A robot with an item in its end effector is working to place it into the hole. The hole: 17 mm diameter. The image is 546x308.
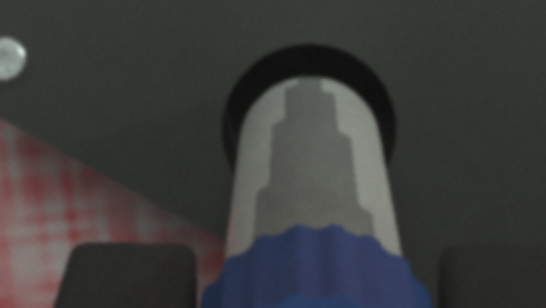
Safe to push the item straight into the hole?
Yes. It's lined up and straight, so push it straight in.
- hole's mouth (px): (309, 129)
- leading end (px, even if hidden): (309, 142)
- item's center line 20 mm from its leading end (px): (311, 216)
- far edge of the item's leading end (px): (310, 203)
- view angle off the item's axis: 17°
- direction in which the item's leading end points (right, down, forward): [-0.02, -0.07, 1.00]
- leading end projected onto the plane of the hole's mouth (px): (309, 139)
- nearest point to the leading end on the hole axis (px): (309, 133)
